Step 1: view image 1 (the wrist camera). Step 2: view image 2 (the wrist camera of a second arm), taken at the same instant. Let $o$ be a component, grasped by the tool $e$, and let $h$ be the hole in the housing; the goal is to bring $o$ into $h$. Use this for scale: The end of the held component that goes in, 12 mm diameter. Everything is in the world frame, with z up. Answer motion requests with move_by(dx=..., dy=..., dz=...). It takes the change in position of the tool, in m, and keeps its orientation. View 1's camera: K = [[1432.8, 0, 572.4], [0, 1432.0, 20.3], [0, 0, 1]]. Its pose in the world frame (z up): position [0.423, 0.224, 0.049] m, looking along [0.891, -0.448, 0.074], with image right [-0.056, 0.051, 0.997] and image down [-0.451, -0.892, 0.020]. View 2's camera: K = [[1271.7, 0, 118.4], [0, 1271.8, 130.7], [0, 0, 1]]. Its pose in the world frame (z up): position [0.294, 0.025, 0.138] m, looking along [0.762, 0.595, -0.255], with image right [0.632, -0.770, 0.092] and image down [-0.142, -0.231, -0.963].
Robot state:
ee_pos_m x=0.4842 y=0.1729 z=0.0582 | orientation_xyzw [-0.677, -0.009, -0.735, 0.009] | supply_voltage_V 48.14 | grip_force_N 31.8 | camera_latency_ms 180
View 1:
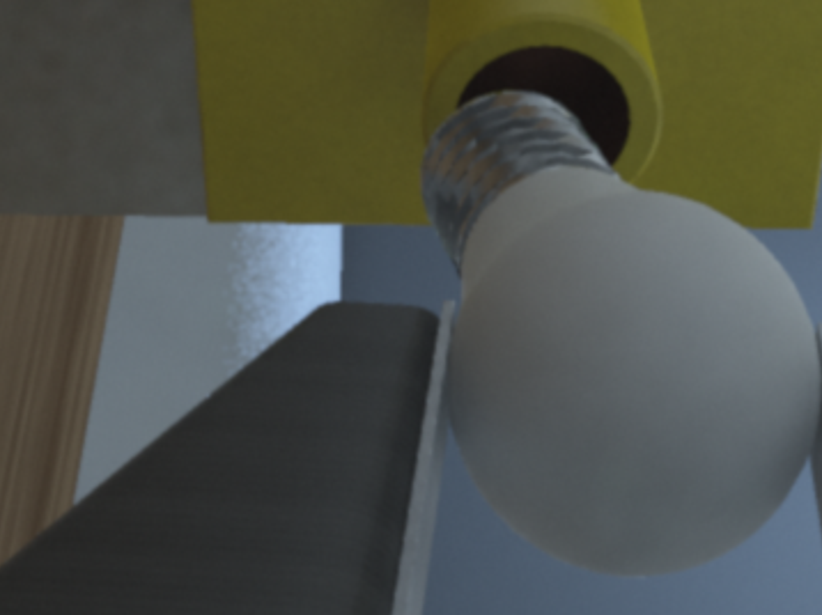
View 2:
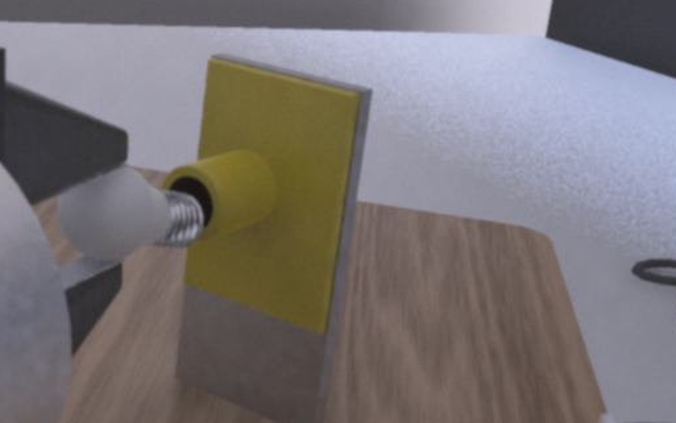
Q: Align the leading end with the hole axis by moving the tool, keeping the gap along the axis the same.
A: move_by(dx=0.0000, dy=0.0012, dz=0.0029)
